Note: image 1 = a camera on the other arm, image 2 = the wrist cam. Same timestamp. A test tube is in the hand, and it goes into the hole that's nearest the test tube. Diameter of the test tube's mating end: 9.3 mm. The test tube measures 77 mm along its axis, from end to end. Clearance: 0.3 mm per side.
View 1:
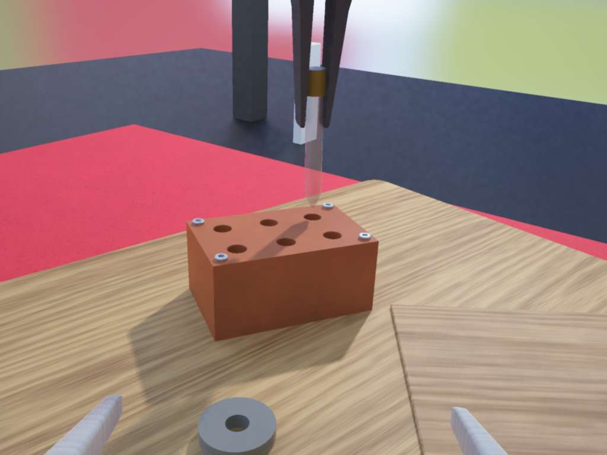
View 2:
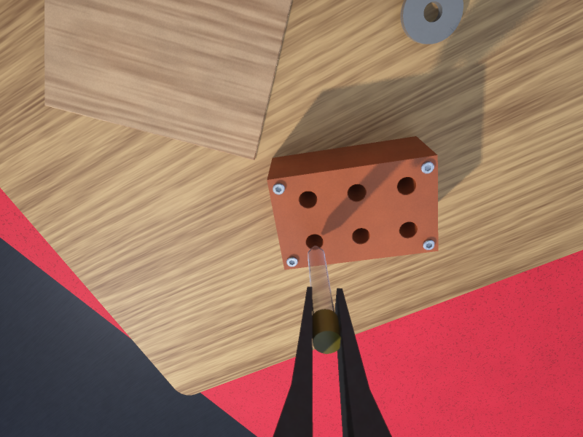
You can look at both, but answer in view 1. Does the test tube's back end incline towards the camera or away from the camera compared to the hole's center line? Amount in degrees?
Towards, 1°

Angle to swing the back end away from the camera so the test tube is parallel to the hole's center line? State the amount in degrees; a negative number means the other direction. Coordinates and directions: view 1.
+1

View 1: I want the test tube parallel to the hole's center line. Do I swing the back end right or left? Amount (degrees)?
Right, 1°

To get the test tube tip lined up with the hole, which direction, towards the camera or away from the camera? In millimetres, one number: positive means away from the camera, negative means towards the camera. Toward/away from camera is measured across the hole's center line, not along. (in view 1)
0.0
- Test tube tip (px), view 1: (312, 206)
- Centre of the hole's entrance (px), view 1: (312, 216)
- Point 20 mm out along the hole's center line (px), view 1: (313, 183)
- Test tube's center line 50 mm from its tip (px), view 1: (314, 119)
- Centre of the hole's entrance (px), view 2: (314, 242)
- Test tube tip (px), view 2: (315, 247)
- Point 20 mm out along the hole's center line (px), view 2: (315, 260)
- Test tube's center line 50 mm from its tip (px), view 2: (322, 300)
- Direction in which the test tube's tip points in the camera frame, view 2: [0.00, -0.41, 0.91]
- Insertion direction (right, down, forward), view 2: [0.03, -0.42, 0.90]
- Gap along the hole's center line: 6.1 mm
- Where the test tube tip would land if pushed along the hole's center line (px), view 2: (314, 242)
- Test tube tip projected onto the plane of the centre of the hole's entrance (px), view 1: (312, 216)
